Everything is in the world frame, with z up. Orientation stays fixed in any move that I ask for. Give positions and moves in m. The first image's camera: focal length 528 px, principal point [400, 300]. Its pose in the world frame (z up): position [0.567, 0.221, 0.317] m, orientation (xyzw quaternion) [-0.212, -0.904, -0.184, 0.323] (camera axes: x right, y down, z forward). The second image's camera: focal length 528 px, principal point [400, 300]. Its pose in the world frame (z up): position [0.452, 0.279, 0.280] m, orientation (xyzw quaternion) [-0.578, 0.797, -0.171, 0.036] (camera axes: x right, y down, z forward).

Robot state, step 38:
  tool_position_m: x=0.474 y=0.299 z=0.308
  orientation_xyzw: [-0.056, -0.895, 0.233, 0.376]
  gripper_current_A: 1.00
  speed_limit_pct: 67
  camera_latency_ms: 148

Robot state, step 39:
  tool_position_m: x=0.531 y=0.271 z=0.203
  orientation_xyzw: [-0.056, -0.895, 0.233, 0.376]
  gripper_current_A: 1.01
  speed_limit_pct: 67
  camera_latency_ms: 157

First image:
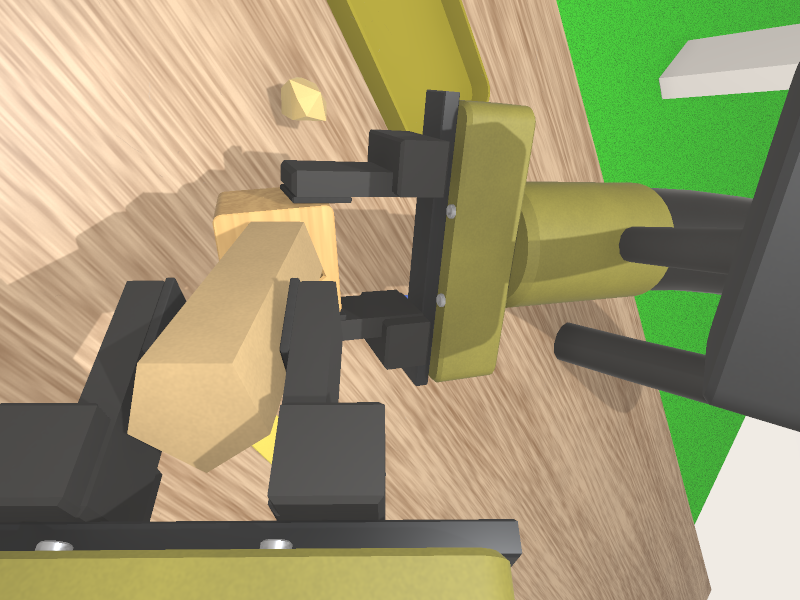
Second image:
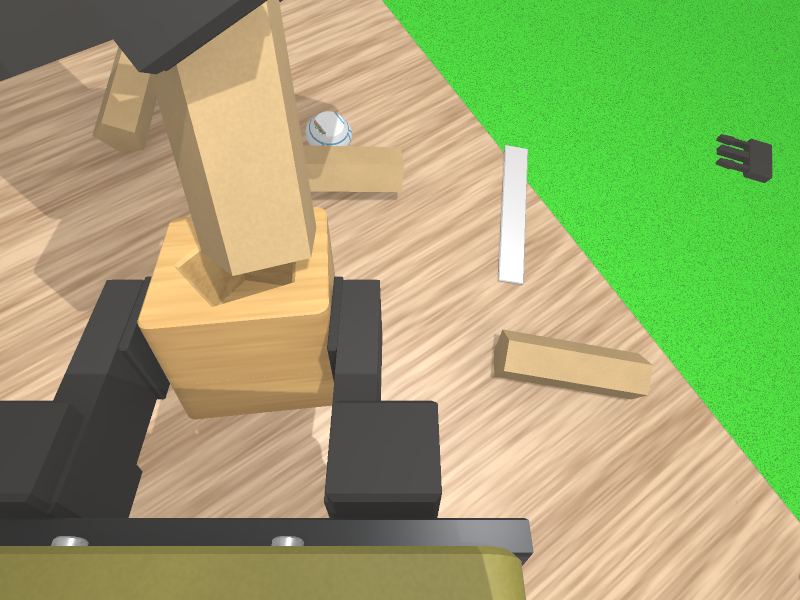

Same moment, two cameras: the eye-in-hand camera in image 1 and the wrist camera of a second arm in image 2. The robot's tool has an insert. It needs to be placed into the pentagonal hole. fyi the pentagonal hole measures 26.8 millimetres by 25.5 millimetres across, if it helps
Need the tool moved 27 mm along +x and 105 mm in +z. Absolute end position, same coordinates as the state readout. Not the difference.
x=0.558 y=0.271 z=0.308

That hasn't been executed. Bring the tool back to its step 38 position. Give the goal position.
x=0.474 y=0.299 z=0.308

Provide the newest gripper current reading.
1.01 A

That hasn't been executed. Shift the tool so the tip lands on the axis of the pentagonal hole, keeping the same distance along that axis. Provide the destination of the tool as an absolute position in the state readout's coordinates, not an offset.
x=0.533 y=0.276 z=0.202
